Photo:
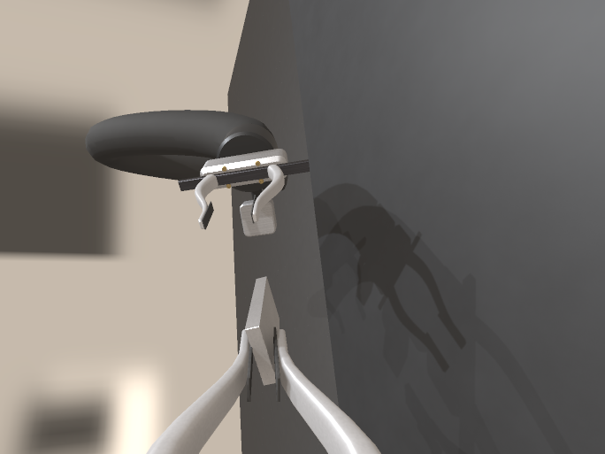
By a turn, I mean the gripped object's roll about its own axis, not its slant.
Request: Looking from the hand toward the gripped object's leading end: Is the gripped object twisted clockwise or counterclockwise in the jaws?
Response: Counterclockwise
